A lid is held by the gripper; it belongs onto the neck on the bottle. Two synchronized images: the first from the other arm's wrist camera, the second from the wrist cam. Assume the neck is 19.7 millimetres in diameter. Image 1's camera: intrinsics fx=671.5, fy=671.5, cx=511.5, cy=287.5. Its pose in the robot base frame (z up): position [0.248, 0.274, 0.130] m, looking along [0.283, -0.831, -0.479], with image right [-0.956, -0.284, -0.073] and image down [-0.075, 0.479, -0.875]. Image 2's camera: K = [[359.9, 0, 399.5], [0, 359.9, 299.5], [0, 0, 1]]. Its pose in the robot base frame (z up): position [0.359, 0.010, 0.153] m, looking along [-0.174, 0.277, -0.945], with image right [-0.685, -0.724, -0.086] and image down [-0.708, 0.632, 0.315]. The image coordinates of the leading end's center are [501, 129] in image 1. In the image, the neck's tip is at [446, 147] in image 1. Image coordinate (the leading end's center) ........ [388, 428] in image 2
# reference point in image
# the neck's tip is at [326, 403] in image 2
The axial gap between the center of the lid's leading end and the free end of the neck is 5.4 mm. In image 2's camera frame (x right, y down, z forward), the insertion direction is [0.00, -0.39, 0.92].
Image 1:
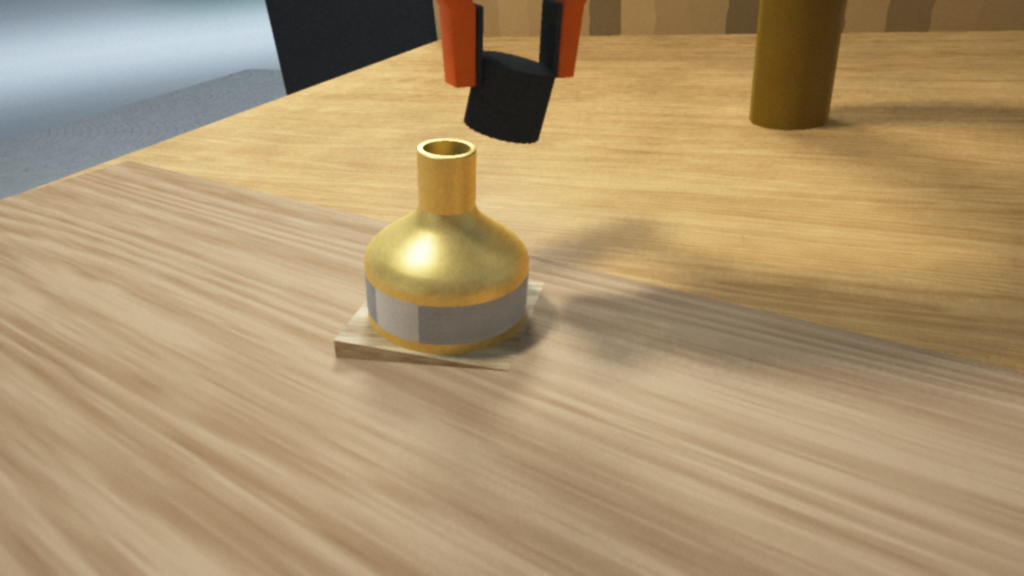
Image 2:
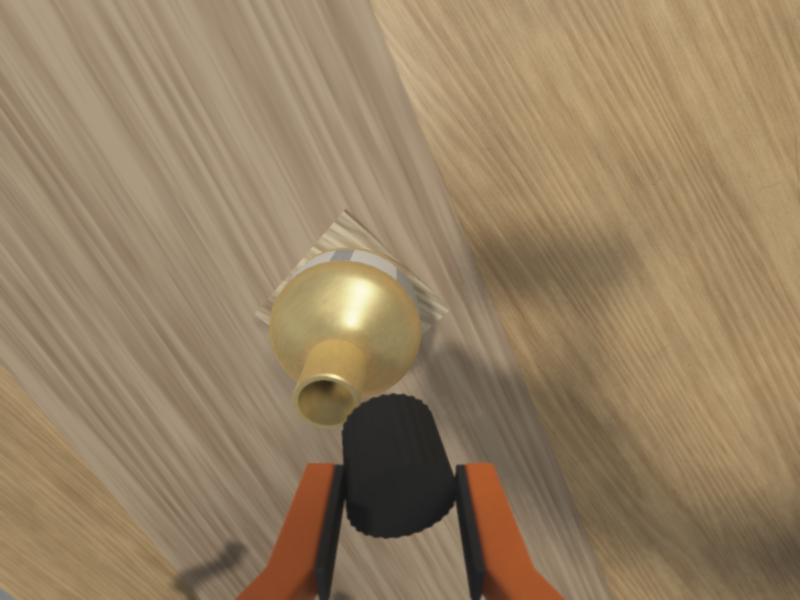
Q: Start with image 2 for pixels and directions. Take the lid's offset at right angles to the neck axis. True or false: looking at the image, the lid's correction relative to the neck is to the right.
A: False
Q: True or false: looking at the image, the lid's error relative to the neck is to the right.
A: True
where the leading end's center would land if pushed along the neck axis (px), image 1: [500, 145]
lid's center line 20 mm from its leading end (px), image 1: [515, 69]
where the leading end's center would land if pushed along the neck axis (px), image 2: [388, 415]
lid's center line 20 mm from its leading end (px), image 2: [402, 495]
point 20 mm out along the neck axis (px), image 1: [446, 86]
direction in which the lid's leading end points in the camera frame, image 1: [-0.24, 0.85, 0.47]
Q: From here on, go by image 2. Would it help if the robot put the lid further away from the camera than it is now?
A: No
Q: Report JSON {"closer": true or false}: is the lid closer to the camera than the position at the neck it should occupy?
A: {"closer": false}
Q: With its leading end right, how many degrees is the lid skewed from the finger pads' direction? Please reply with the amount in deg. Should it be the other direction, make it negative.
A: -10.6
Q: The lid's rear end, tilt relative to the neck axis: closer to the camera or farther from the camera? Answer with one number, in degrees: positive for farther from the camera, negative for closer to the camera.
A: 2.7
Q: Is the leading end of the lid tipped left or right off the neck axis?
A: left
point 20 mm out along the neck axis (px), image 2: [310, 458]
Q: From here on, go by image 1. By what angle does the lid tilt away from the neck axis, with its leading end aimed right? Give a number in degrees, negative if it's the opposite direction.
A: -11.6
